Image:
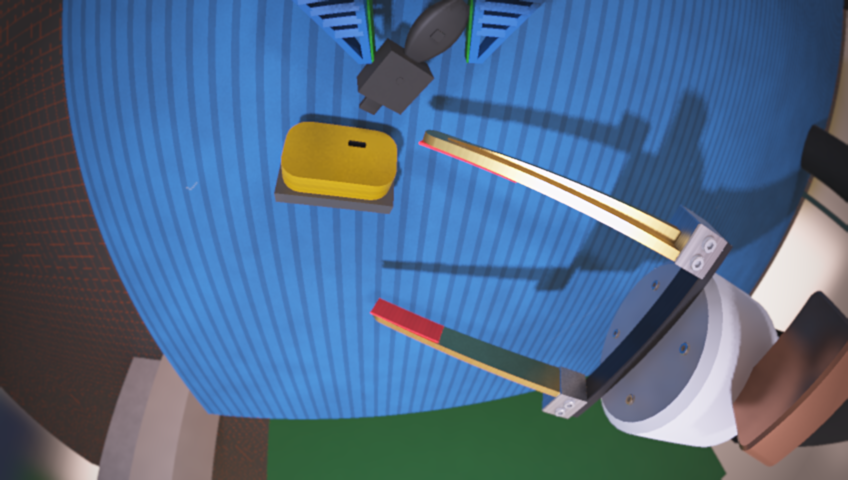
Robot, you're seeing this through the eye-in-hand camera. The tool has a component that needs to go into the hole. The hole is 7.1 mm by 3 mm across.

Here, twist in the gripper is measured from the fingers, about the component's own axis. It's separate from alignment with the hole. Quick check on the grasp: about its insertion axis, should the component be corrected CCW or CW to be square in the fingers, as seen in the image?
CW

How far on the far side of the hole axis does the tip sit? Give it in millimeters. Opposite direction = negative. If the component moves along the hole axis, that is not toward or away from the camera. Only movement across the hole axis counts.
-1.7

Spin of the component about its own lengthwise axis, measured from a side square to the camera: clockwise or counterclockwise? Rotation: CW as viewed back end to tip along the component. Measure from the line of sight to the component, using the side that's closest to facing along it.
counterclockwise

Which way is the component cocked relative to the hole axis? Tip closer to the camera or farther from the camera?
closer

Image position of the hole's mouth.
(357, 144)

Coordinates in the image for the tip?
(366, 110)

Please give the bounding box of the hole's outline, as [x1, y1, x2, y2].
[348, 140, 366, 148]

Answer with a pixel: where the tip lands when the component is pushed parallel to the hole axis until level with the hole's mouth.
(356, 147)

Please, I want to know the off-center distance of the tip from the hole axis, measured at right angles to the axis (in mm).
1.7
